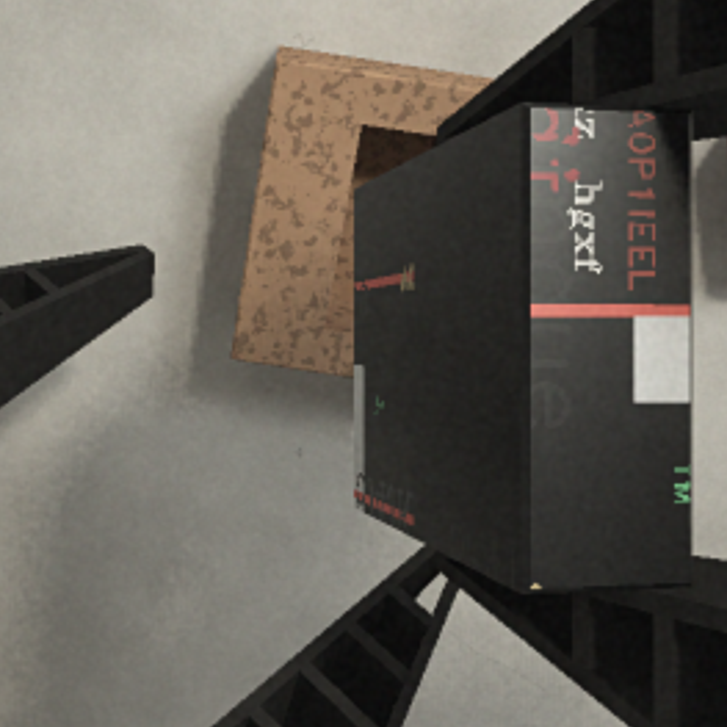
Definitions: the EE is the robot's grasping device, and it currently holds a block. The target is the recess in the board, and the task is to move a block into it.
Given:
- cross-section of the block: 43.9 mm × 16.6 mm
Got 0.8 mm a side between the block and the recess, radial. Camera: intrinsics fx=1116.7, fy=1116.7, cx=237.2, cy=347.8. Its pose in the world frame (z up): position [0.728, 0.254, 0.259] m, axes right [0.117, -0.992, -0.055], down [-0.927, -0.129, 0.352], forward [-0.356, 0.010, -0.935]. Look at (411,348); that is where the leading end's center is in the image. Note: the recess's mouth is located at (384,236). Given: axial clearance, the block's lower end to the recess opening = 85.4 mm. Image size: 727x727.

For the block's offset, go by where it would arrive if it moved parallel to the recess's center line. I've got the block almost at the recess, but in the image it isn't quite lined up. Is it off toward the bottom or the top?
top

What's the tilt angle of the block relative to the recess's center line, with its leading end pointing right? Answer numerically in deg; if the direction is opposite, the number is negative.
-13

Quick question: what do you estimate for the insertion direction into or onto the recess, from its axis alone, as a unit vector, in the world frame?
[0.00, 0.00, -1.00]

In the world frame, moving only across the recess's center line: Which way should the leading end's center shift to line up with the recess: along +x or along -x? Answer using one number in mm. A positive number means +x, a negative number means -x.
-6

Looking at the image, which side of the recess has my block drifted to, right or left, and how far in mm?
Left, 2 mm

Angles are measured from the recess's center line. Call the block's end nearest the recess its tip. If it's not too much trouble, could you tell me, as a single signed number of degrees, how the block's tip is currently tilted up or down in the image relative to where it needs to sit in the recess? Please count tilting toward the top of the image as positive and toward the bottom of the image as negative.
-20°

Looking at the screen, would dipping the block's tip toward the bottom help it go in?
No

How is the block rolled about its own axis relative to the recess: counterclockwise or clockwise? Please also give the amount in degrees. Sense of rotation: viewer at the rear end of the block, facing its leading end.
Counterclockwise, 7°

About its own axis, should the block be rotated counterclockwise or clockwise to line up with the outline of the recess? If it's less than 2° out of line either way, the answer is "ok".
Clockwise

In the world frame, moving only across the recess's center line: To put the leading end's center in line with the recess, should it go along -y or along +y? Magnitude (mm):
-y, 3 mm

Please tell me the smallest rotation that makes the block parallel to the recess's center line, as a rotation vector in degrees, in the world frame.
[-10, -22, 0]

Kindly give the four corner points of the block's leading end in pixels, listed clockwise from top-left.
(357,193), (463,196), (463,500), (357,502)

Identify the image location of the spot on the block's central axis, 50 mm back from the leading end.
(580,348)

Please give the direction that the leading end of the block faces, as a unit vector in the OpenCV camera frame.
[-0.17, 0.00, 0.99]

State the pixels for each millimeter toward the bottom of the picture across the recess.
4.6

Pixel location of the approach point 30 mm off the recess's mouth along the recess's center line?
(395,277)

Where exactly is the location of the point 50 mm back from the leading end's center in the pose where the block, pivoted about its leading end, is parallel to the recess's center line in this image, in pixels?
(457,528)

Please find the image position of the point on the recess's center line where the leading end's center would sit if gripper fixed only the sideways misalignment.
(425,392)
